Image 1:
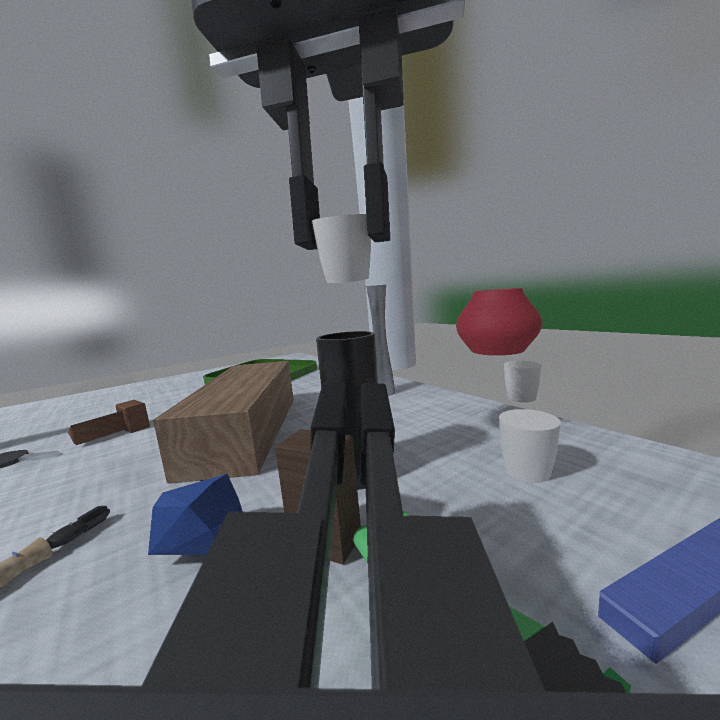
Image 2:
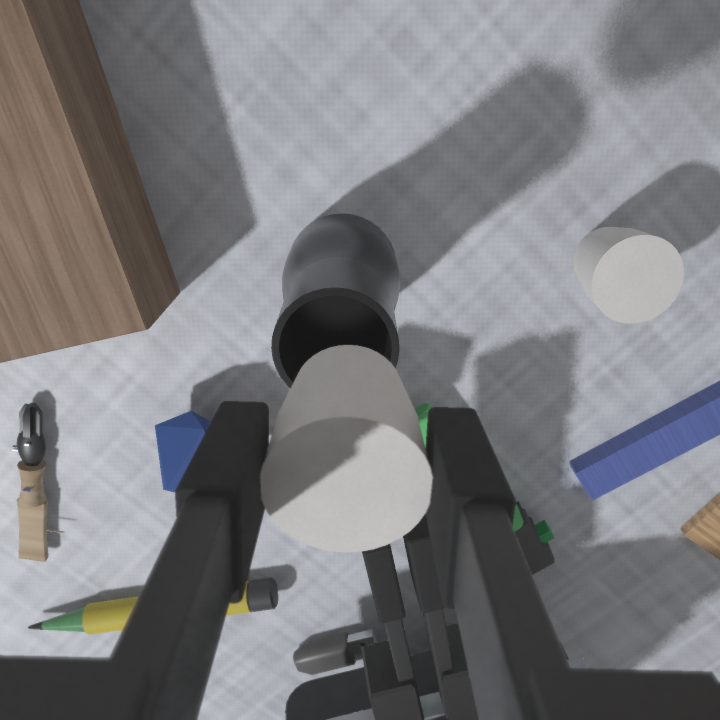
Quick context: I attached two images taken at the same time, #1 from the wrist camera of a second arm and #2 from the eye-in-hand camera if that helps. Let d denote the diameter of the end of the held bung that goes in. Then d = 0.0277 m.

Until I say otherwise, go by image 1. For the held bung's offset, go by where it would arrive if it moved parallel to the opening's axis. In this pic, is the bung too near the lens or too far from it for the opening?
Too far

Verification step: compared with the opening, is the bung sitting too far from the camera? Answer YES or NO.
YES

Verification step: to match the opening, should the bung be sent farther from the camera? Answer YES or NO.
NO

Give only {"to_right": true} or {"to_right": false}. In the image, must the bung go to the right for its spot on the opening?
{"to_right": false}

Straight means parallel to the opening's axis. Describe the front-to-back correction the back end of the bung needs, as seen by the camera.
Leaning away from the camera

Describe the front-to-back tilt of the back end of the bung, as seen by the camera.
Leaning toward the camera
